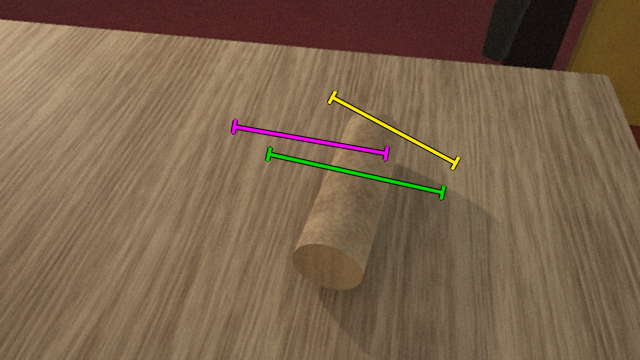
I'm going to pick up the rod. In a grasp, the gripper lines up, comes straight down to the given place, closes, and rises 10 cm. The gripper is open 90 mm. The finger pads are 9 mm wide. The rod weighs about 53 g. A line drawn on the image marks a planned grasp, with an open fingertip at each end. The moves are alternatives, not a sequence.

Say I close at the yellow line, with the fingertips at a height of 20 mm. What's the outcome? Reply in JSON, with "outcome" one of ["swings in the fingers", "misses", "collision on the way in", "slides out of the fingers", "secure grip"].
{"outcome": "slides out of the fingers"}

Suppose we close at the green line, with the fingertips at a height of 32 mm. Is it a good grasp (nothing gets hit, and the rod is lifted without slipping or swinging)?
No
